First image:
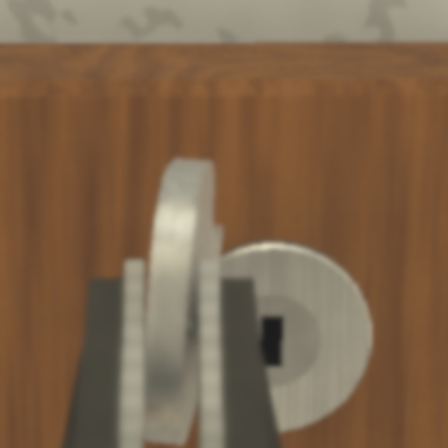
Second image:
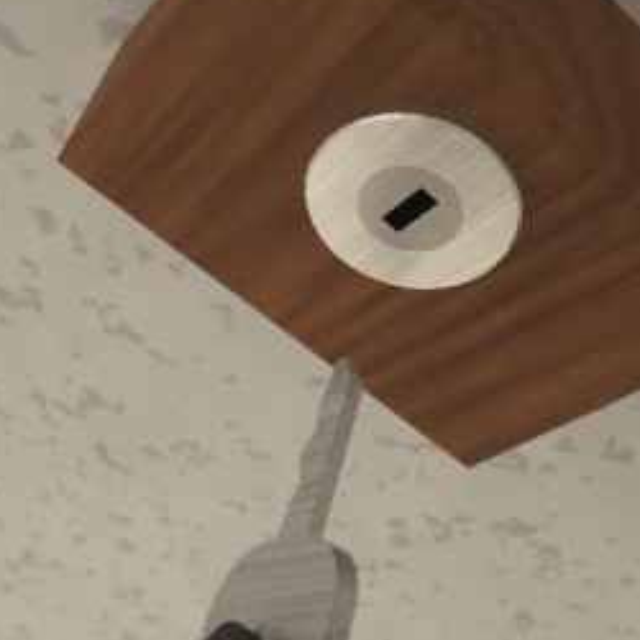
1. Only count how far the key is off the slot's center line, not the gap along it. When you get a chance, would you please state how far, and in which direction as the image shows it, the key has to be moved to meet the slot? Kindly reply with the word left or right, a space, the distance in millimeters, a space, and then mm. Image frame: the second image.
right 1.6 mm
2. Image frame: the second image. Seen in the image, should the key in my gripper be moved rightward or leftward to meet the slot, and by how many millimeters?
Rightward, 1.6 mm
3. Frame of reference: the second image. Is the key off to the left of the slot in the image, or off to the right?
It's off to the left.
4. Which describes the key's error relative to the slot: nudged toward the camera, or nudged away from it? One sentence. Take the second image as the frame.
It's nudged away from the camera.
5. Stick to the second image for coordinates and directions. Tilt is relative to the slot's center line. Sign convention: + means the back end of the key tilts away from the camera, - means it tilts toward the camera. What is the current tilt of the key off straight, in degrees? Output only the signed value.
+11
